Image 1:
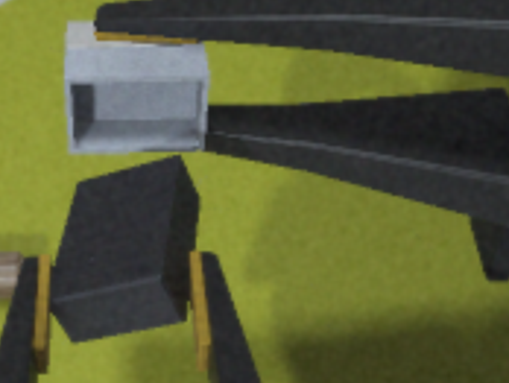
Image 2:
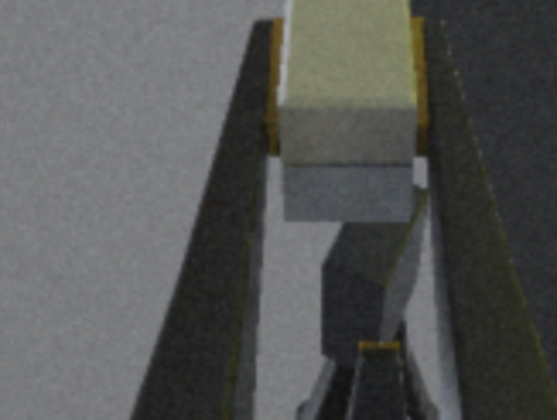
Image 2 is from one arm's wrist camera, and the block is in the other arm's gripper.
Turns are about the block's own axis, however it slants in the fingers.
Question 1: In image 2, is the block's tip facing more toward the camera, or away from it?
toward

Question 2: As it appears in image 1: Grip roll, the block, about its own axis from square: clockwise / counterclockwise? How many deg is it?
counterclockwise, 23°

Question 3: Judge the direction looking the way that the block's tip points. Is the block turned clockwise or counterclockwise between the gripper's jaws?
counterclockwise

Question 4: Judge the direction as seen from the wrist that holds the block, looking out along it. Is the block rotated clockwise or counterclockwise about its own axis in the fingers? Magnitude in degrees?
counterclockwise, 23°

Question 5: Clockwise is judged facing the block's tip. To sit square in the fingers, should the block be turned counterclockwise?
yes
